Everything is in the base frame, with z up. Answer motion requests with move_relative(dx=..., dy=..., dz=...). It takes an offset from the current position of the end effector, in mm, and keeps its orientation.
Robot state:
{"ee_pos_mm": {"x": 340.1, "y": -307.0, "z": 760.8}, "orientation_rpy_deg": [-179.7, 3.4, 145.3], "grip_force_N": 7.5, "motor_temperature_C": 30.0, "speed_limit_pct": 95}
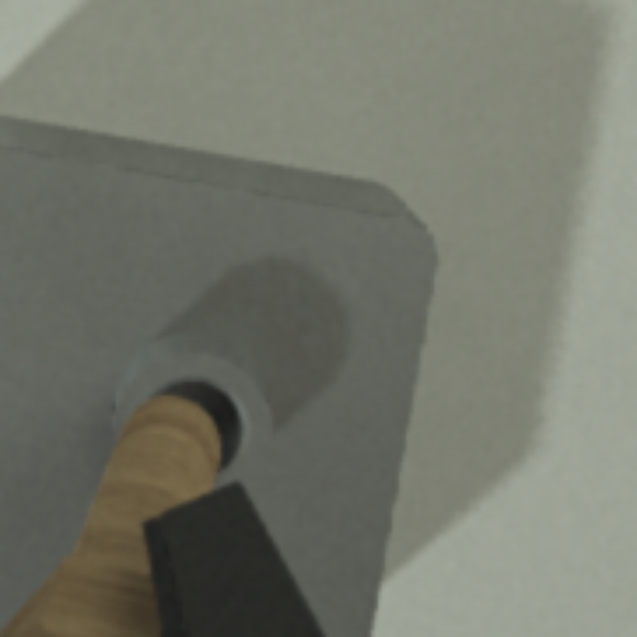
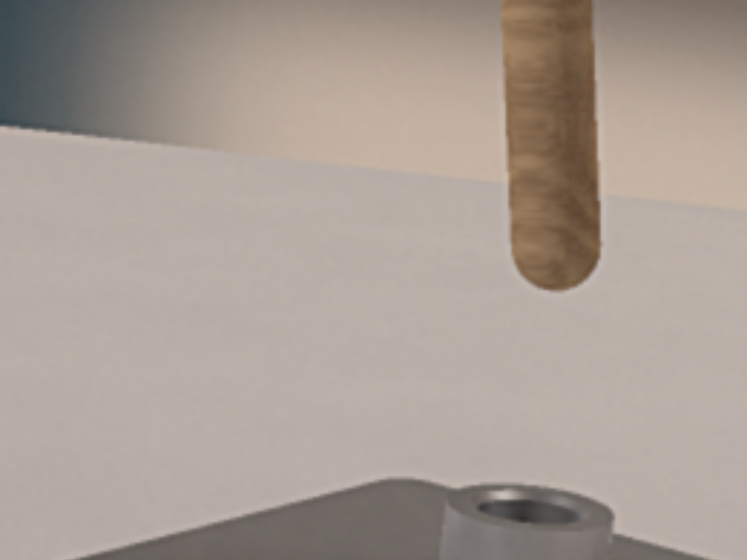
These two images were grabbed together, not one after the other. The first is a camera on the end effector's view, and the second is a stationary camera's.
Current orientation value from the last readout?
[-179.7, 3.4, 145.3]
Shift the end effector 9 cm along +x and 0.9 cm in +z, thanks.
move_relative(dx=90.0, dy=0.0, dz=9.0)
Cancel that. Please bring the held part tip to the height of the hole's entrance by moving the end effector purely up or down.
move_relative(dx=0.0, dy=0.0, dz=-24.0)
